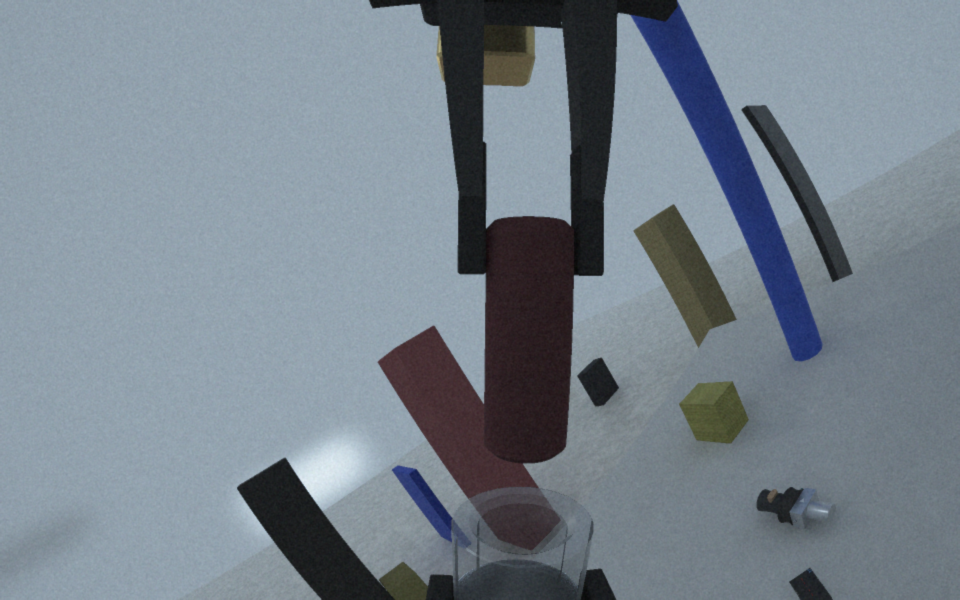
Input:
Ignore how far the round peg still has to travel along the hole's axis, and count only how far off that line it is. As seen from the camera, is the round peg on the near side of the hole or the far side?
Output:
far

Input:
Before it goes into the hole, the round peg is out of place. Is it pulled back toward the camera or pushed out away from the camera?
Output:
Pushed out

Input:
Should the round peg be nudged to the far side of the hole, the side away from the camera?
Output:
No

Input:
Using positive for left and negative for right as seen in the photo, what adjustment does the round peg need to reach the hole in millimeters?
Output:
-0.6 mm

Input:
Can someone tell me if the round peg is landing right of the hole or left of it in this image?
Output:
It's landing left of it.

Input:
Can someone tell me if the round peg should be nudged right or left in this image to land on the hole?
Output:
It should be nudged right.
